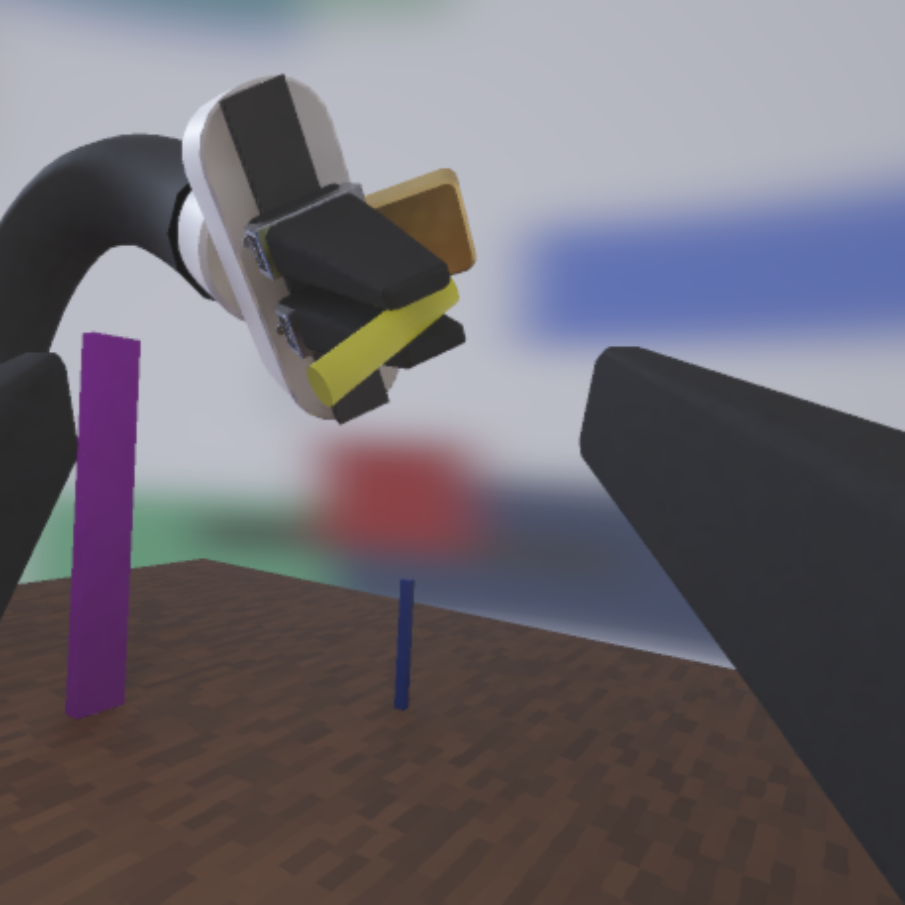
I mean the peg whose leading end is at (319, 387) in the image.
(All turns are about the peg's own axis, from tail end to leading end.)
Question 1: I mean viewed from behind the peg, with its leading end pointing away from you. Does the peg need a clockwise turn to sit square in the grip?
no

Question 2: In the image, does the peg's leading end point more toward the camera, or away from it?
toward
